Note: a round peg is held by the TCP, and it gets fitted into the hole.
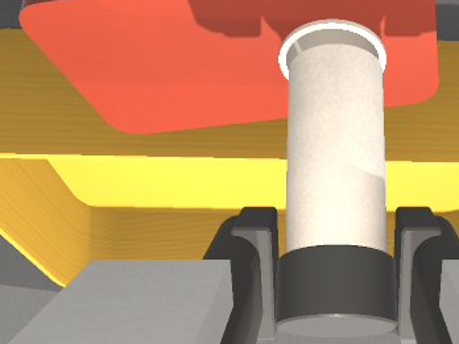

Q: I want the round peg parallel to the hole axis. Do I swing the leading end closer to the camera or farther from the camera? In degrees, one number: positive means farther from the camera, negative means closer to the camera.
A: 6
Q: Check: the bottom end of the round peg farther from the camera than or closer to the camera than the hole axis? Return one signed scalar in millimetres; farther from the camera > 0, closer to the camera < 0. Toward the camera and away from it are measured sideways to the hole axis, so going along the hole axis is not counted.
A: -1
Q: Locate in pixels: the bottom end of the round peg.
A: (335, 73)
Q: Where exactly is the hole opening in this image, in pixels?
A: (332, 62)
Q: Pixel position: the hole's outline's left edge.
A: (285, 62)
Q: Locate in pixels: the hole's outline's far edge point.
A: (332, 92)
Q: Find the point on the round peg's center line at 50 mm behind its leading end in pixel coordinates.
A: (336, 276)
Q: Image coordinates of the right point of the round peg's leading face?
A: (382, 72)
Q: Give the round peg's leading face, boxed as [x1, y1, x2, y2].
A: [288, 44, 382, 98]
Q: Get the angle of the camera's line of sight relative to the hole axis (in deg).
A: 50°
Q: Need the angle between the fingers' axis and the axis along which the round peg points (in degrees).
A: 52°
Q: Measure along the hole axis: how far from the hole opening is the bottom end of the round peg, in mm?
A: 4 mm
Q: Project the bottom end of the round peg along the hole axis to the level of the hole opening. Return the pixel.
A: (335, 61)
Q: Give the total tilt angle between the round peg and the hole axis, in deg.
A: 6°
